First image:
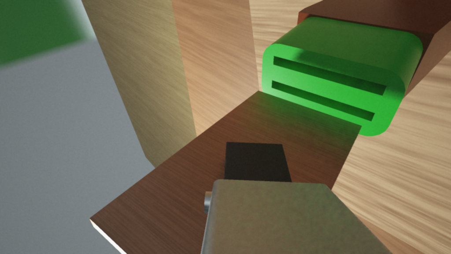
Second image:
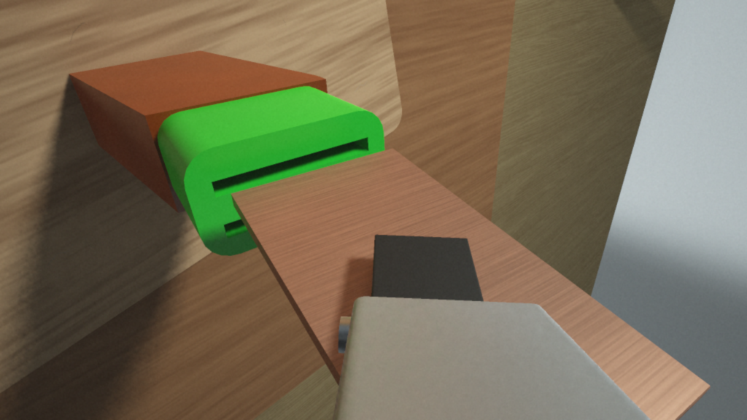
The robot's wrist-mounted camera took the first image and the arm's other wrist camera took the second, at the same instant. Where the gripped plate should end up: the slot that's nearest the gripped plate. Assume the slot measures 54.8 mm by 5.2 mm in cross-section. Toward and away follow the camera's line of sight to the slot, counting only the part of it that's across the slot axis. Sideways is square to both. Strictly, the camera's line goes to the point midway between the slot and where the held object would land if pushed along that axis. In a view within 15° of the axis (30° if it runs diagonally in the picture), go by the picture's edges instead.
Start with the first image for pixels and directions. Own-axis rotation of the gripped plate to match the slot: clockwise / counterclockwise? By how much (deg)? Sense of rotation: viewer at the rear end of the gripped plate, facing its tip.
1° counterclockwise
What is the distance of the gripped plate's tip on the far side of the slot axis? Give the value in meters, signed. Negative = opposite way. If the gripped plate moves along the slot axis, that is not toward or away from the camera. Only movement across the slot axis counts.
0.0010
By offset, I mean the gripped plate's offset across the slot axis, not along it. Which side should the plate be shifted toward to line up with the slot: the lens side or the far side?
the lens side
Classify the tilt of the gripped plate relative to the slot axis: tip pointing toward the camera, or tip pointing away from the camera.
Away
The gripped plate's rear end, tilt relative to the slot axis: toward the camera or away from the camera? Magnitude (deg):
7° toward
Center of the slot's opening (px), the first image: x=317, y=99
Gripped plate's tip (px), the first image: x=304, y=109
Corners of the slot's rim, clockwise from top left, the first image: x=272, y=80, x=375, y=113, x=371, y=121, x=271, y=87
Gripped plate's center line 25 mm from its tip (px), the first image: x=282, y=134
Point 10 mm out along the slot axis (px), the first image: x=309, y=108
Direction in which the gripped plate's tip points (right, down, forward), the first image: [0.59, -0.47, 0.66]
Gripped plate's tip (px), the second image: x=319, y=174
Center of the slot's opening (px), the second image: x=298, y=164
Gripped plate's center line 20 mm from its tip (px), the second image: x=351, y=207
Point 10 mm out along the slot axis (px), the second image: x=311, y=175
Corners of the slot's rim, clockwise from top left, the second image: x=211, y=182, x=367, y=137, x=368, y=150, x=215, y=197
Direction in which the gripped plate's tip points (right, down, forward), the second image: [-0.53, -0.52, 0.68]
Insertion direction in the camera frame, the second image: [-0.55, -0.40, 0.73]
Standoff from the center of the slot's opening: 0.0118 m
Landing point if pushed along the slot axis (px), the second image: x=303, y=162
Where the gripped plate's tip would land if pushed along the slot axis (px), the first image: x=313, y=98
